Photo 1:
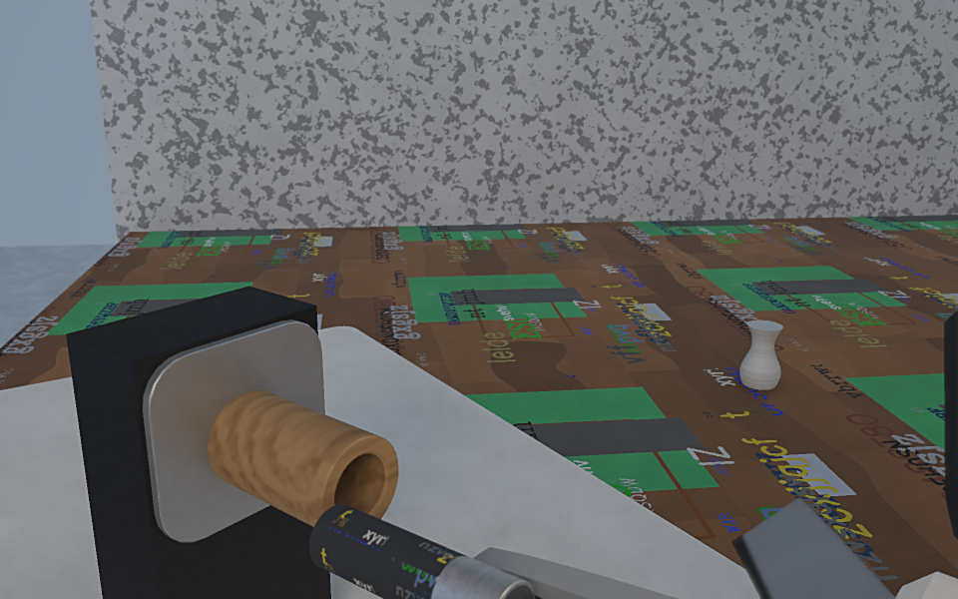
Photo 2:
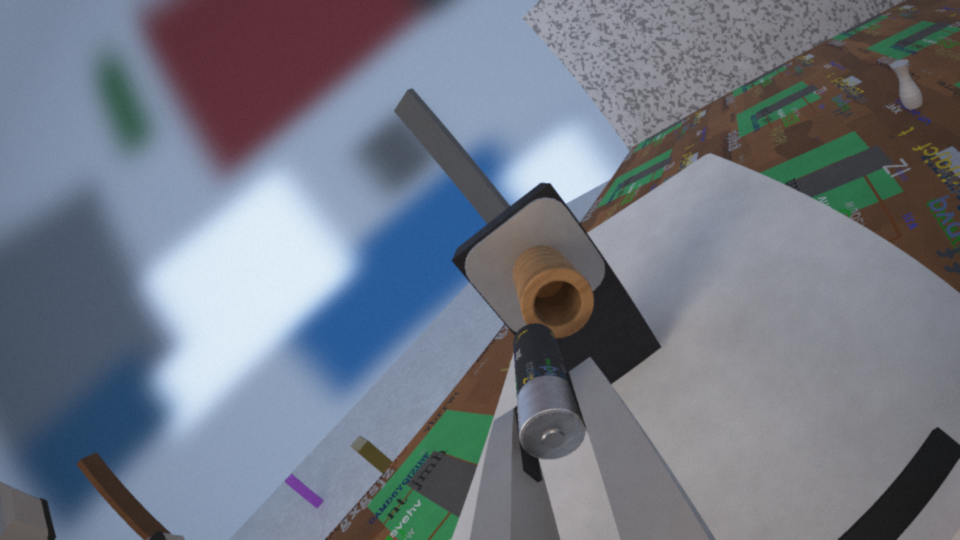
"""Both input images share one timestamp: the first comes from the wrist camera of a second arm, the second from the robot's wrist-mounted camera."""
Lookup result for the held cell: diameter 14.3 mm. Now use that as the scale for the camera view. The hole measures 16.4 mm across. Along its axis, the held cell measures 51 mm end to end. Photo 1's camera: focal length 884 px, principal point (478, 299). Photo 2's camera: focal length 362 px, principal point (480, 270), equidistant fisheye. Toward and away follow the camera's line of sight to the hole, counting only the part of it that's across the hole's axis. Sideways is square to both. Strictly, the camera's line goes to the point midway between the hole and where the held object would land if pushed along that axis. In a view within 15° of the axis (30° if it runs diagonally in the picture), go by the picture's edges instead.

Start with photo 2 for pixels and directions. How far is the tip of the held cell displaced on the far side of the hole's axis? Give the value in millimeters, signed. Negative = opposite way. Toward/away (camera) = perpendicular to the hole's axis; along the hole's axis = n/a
+7.6

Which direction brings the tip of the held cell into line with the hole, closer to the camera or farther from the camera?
Closer

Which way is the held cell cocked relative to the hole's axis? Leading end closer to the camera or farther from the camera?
Farther

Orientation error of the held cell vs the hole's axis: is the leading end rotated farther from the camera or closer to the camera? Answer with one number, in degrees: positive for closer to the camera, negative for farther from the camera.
-2

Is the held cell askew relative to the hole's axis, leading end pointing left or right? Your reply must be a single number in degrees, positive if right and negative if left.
+1

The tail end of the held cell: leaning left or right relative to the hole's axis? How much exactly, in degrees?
Left, 1°

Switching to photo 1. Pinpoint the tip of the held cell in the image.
(332, 535)

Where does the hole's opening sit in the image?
(362, 488)

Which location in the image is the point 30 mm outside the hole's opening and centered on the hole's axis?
(460, 532)

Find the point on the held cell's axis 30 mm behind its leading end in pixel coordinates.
(434, 582)

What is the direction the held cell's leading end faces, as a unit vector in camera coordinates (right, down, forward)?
[-0.78, -0.15, 0.61]

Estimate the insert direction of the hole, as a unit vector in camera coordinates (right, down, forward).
[-0.78, -0.19, 0.60]

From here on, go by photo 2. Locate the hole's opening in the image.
(558, 304)

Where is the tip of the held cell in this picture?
(534, 342)

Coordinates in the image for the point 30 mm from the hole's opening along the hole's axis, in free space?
(578, 343)

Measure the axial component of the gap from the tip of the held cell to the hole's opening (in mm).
4.7 mm

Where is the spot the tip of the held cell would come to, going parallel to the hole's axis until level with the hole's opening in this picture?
(532, 336)

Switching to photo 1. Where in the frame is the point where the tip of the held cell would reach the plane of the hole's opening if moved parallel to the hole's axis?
(318, 528)

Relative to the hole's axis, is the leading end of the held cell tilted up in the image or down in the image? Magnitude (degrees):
Down, 2°

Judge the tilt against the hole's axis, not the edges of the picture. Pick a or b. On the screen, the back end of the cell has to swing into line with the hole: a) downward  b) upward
a
